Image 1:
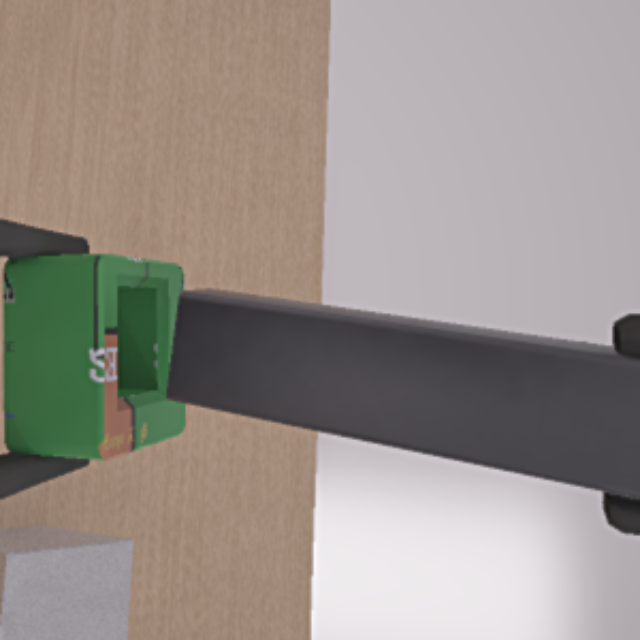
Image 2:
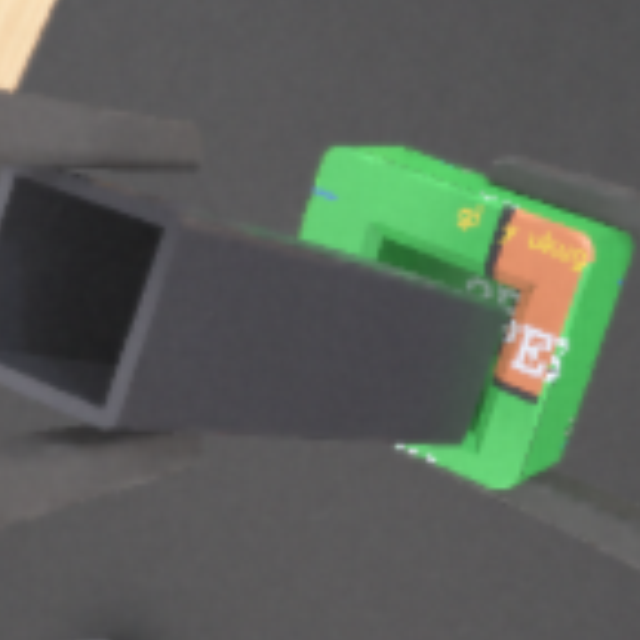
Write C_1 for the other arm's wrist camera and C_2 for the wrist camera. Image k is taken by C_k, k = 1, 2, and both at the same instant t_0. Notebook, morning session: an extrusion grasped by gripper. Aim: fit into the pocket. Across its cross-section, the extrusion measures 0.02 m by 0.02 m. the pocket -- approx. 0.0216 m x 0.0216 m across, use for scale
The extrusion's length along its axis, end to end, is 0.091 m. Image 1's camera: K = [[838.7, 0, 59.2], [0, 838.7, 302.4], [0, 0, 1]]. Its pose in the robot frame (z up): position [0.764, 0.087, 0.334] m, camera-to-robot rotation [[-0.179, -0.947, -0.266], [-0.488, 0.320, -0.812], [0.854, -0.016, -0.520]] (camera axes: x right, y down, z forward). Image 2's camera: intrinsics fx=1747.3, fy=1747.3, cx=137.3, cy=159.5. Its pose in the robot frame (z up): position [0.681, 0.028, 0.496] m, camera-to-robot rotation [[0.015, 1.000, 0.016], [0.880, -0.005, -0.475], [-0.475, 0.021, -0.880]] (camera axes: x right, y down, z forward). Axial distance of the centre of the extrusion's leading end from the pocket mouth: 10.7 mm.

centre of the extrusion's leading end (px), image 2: [417, 352]

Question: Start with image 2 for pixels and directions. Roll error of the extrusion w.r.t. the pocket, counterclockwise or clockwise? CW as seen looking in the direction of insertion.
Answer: counterclockwise

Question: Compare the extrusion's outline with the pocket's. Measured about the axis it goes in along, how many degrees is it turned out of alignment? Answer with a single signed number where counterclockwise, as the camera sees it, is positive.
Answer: +3 degrees
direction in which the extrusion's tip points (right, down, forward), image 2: [0.49, 0.16, 0.86]
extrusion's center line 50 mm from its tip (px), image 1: [483, 393]
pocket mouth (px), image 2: [422, 335]
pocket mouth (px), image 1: [145, 340]
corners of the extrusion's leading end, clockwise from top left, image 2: [375, 259], [509, 306], [461, 450], [329, 397]

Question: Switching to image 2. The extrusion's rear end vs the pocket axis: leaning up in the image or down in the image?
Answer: up

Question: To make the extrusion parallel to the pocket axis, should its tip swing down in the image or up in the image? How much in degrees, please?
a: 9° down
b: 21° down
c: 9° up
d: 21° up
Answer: c

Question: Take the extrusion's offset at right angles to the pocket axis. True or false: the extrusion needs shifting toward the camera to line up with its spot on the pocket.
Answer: False

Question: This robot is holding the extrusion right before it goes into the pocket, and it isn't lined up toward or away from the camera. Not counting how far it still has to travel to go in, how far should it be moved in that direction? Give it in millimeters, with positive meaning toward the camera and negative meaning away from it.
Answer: -2.8 mm
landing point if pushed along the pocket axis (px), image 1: [137, 341]

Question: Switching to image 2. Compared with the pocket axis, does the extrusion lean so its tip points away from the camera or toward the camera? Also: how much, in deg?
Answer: away, 3°

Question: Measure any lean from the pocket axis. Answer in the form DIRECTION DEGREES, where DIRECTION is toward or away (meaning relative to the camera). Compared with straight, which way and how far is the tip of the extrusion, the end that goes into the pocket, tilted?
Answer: away 3
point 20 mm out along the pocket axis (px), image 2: [367, 350]

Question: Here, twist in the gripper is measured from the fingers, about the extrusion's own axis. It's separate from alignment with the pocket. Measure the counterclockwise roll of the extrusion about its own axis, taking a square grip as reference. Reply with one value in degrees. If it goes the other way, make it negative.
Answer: -17
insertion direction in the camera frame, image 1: [-0.87, 0.01, 0.49]
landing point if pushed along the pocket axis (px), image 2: [445, 345]
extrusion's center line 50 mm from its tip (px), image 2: [256, 324]
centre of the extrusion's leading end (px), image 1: [189, 341]

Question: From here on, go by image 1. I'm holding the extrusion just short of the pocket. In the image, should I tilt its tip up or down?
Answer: Down
